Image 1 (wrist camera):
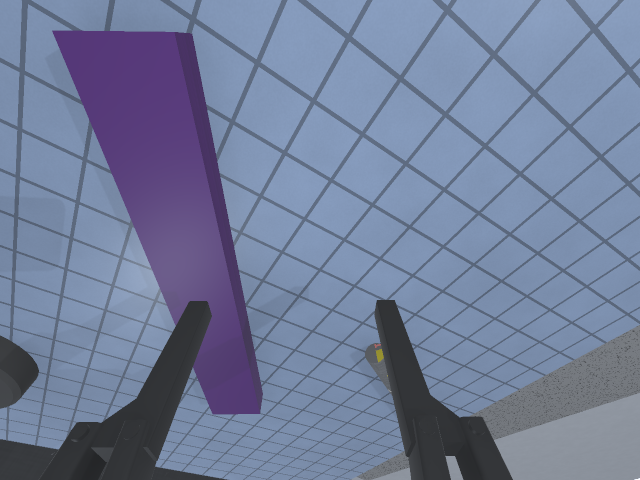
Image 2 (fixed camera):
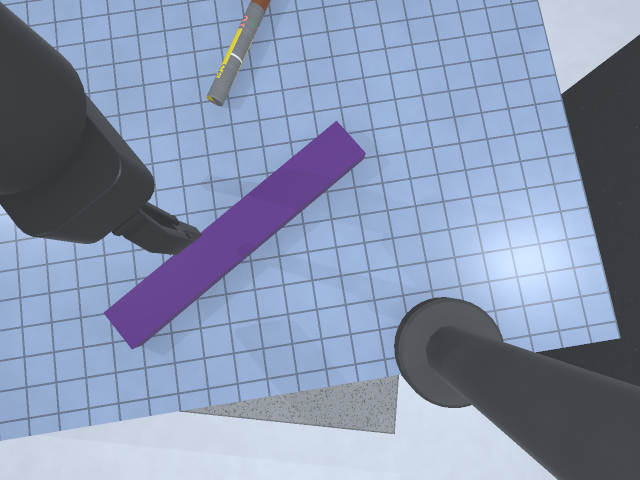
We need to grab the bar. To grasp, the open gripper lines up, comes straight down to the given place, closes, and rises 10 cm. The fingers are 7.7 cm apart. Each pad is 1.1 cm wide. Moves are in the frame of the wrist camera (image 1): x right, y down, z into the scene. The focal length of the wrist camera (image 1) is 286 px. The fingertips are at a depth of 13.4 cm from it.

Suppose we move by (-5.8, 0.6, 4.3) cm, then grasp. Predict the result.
It's held firmly, and lifts cleanly.

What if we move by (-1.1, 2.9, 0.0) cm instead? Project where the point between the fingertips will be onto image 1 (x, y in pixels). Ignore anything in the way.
(269, 371)

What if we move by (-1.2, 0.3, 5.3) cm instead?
(282, 293)

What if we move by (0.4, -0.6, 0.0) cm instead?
(302, 294)

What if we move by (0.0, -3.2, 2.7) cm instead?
(297, 239)

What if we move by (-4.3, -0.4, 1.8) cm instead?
(215, 291)

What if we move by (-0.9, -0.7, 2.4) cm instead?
(280, 284)
